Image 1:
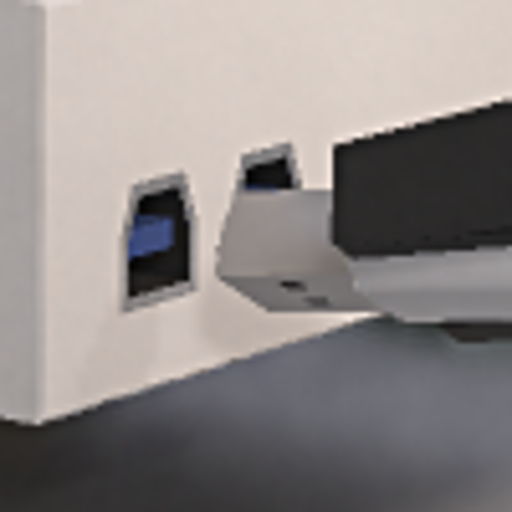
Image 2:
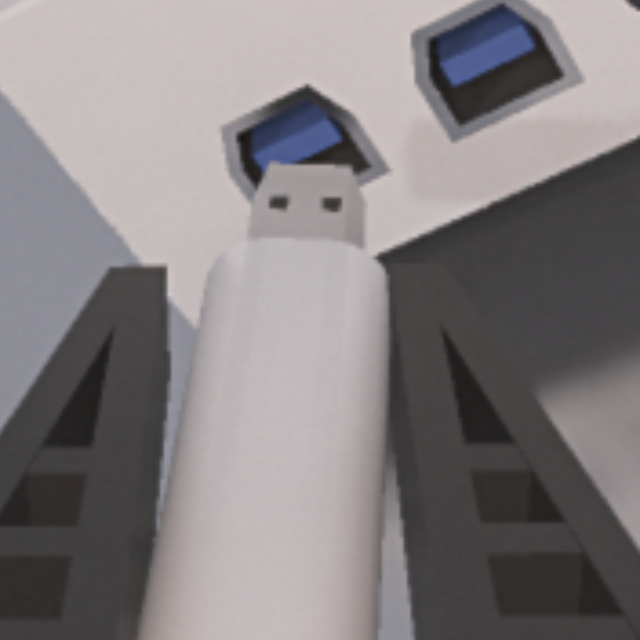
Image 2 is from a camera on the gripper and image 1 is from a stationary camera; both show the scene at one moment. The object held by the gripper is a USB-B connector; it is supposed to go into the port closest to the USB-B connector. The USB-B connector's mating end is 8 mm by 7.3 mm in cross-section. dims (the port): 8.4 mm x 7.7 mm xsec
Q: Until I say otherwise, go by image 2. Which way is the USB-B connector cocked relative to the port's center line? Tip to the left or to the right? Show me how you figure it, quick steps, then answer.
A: Tip at (309, 209)
30 mm back along its center line: (279, 469)
If it were straight, that would be at (318, 523)
The difference has a component of 37.8 px to the left
At about 17.22 px/mm, that's 37.8 / 17.22 = 2.2 mm
Its tail end leans asin(2.2 / 30) = 4° that way, so its tip points to the right
Answer: Right
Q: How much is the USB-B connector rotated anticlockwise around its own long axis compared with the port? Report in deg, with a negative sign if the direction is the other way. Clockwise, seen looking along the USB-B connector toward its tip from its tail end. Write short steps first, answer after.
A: Across its tip, its midline runs from (253, 207) to (366, 211)
Matched to the port, that would run from (260, 231) to (359, 185)
So it's rolled about 30° clockwise
Answer: -30
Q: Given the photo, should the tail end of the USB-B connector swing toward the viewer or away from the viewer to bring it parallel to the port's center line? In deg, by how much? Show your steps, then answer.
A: If it were straight, the USB-B connector would be seen about 38° from end-on
It's seen about 30° from end-on
Its tail end leans 38 - 30 = 8° toward the viewer, so its tip points away from the viewer
Answer: Away, 8 degrees
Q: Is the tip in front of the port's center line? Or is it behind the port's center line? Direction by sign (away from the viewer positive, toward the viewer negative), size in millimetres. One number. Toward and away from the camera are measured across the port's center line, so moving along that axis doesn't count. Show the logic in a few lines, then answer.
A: Image 2: tip at (309, 209), port at (297, 154)
Image 1: tip at (247, 250), port at (158, 240)
Let g be the gap along the axis, d the offset away from image 2's camera, and s the offset to the right in image 2
s ≈ 0.8 mm
In image 2 it looks 3.8 mm out along the axis: 0.59 g + 0.81 d = 3.8
In image 1 it looks 6.7 mm out along the axis: 0.85 g - 0.13 d + 0.51 s = 6.7
Solving: g = 7.3 mm, d = -0.6 mm
Answer: -0.6
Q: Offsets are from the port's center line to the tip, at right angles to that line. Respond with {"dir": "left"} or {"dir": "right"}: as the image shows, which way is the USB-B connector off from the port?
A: {"dir": "right"}
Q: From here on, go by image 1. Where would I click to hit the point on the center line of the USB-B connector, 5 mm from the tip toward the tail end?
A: (304, 248)
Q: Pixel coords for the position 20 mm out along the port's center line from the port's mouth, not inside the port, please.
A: (389, 275)
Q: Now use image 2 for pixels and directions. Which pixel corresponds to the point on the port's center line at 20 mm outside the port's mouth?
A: (300, 334)
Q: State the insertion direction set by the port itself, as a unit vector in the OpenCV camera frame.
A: [0.00, -0.68, 0.73]
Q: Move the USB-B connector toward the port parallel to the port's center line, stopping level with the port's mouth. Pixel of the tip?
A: (307, 148)
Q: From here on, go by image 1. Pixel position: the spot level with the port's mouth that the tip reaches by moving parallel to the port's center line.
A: (165, 237)
